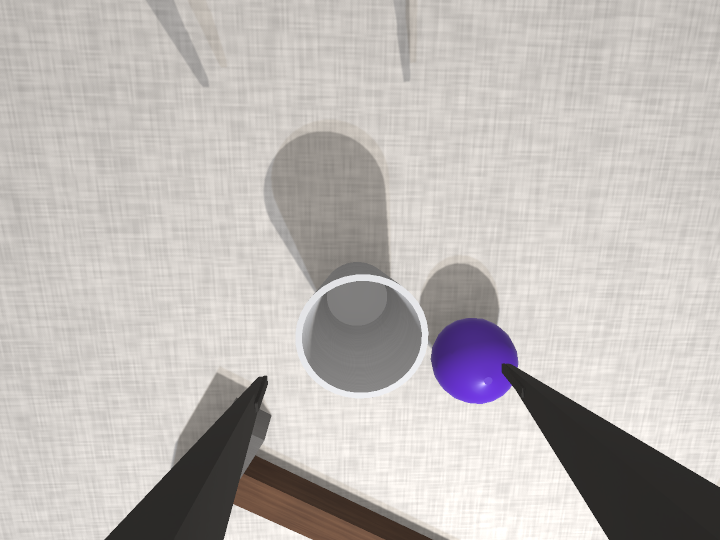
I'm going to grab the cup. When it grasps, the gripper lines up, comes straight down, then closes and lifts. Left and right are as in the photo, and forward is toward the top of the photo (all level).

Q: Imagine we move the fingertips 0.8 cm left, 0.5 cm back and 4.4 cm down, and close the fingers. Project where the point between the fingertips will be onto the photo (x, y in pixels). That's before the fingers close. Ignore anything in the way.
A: (361, 341)

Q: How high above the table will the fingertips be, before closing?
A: 8.4 cm

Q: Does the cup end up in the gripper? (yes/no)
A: no

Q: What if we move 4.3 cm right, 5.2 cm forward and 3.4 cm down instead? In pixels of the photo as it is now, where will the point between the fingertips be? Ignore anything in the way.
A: (472, 233)

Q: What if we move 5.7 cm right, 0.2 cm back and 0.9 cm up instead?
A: (533, 387)
